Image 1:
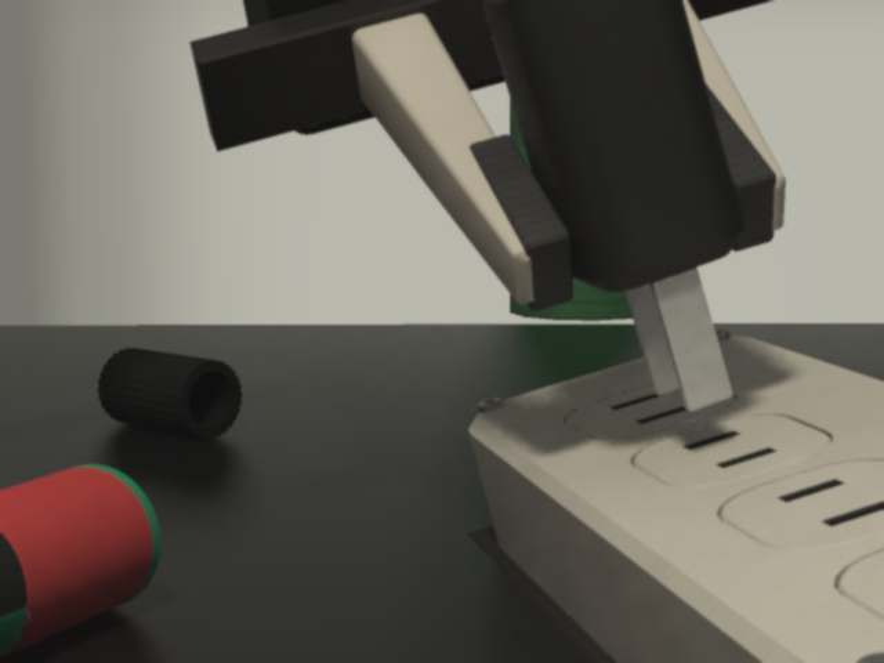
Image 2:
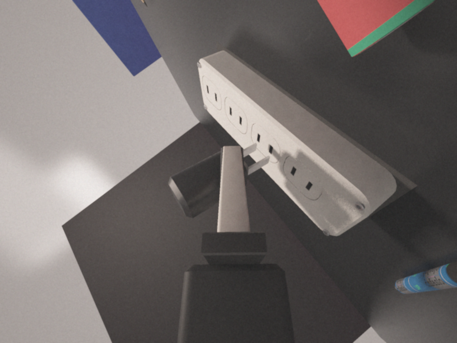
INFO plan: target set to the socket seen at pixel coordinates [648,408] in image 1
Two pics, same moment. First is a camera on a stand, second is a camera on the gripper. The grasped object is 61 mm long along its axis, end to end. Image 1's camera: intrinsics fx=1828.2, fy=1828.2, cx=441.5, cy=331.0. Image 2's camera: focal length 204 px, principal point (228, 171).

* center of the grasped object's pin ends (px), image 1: (693, 396)
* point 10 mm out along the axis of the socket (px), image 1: (632, 345)
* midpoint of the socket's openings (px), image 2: (301, 178)
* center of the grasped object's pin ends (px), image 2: (262, 152)
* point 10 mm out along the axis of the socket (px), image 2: (288, 187)
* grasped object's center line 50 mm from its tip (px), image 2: (194, 190)
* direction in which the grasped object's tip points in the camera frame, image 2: [0.83, -0.46, 0.32]
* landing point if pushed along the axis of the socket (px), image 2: (270, 147)
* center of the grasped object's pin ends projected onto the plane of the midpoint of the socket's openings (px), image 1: (704, 443)
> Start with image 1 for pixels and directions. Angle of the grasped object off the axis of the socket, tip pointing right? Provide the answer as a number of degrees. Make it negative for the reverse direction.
2.4
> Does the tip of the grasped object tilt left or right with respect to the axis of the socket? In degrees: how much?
right, 2.4°
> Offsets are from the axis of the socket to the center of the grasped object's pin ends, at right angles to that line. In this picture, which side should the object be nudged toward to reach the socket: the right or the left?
It should be nudged toward the left.
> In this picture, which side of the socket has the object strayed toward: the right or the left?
It has strayed toward the right.
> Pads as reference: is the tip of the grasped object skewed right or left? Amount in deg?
right, 2.6°
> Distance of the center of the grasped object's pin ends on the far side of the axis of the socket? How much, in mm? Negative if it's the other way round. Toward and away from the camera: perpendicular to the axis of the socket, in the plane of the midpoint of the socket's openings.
-27.0
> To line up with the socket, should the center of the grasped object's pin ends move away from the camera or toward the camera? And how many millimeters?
away, 27.0 mm
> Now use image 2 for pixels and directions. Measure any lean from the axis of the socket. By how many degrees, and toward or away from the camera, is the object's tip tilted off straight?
2.3 degrees, away from the camera.
